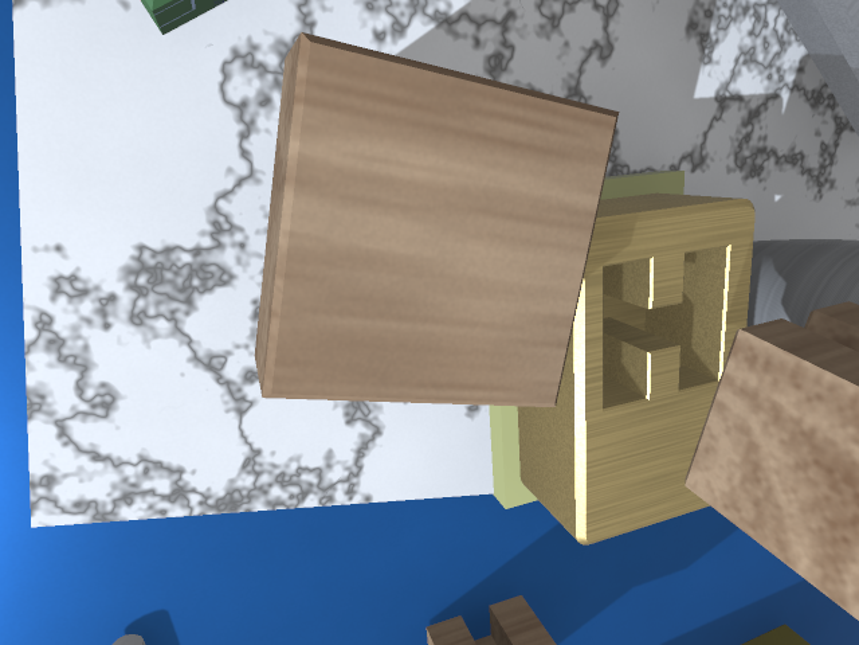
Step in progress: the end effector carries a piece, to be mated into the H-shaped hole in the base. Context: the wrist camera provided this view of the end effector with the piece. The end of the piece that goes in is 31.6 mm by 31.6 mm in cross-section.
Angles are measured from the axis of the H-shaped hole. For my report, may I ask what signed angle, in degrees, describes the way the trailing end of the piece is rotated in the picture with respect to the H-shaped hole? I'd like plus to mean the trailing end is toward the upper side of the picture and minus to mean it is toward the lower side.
-7°
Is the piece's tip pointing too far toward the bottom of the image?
No
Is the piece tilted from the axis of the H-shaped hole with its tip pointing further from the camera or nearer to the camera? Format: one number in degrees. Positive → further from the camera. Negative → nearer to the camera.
-14
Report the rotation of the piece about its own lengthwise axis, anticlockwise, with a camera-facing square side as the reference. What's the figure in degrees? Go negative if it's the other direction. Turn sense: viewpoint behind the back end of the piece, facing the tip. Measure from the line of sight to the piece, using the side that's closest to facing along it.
28
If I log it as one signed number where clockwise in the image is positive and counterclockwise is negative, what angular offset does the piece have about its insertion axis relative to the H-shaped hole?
4°
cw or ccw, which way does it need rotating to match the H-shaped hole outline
ccw
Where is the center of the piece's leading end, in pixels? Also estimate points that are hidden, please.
(763,390)
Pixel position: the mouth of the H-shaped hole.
(666,328)
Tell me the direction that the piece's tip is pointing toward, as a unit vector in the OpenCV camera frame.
[-0.48, -0.42, 0.77]
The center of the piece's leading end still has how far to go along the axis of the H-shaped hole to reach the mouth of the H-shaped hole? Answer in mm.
26.8 mm
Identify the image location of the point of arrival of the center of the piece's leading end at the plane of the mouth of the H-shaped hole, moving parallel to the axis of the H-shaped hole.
(661,348)
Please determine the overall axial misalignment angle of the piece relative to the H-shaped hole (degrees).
16°
